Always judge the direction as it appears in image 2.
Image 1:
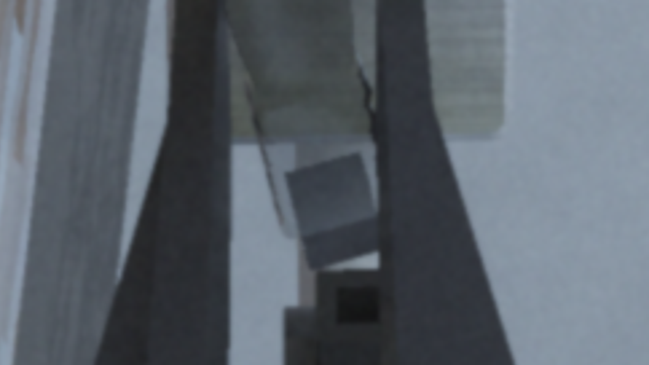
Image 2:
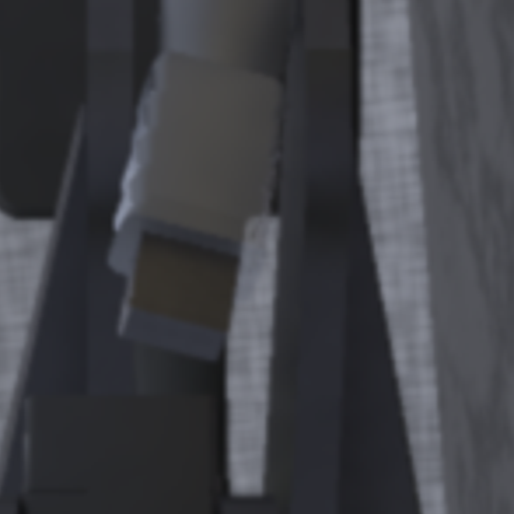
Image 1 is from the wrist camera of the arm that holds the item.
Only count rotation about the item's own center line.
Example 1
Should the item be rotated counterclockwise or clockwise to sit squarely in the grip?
counterclockwise
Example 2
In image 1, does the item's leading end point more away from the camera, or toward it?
away
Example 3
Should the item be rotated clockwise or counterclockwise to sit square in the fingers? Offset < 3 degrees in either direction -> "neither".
counterclockwise
